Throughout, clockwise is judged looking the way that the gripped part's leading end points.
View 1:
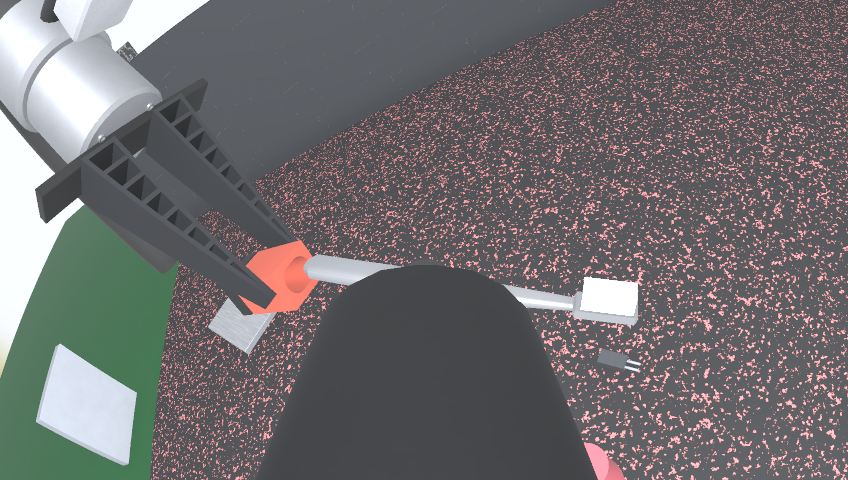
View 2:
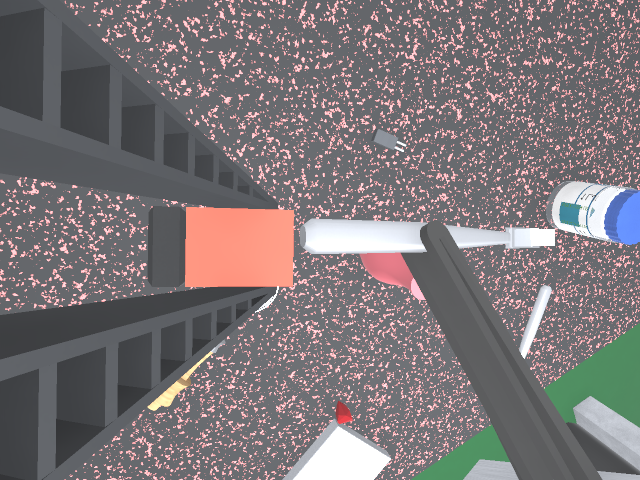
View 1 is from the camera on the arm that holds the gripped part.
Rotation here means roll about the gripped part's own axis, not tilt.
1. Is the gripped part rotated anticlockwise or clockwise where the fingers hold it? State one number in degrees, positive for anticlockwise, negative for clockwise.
20
